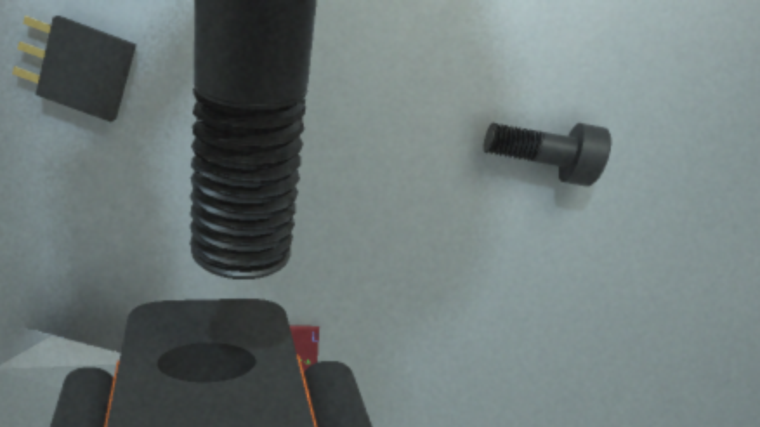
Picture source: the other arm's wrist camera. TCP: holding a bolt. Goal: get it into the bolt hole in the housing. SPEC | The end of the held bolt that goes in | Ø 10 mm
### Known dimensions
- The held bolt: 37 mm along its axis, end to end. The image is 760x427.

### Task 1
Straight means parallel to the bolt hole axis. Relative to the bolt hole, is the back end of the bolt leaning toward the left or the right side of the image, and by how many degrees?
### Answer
Toward the right side, 3.1 degrees

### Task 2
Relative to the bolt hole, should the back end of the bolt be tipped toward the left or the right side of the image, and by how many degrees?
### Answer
Toward the left side, 3.1 degrees

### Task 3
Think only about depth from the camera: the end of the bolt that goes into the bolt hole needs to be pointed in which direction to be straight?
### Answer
Toward the camera

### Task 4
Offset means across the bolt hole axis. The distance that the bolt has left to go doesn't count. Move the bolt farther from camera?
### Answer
Yes

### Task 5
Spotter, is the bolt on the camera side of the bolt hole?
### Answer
Yes

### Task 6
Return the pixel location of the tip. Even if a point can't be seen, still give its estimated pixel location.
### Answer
(240, 254)

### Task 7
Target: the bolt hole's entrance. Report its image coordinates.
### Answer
(206, 361)

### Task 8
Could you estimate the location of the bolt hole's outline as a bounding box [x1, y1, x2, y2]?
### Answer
[157, 342, 255, 382]

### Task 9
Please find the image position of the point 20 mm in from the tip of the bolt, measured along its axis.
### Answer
(253, 39)

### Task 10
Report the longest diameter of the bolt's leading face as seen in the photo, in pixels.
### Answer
99 px

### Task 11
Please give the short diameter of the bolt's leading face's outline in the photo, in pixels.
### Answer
51 px

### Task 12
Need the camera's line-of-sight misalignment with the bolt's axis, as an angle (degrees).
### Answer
59.6°

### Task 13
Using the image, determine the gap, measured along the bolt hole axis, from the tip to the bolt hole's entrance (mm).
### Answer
12.3 mm

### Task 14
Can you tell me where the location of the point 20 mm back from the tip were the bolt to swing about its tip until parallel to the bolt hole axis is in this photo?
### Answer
(238, 27)
